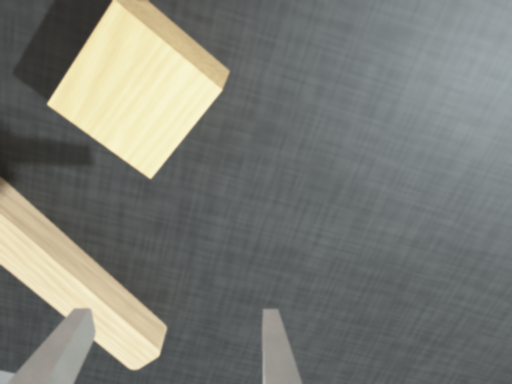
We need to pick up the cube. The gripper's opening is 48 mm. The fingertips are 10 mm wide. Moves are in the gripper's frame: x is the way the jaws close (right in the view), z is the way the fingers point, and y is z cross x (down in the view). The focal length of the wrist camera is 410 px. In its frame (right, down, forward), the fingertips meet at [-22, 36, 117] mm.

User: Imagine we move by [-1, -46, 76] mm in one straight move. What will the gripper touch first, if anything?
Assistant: The cube

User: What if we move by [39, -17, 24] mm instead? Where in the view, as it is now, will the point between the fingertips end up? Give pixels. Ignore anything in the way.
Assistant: [308, 225]
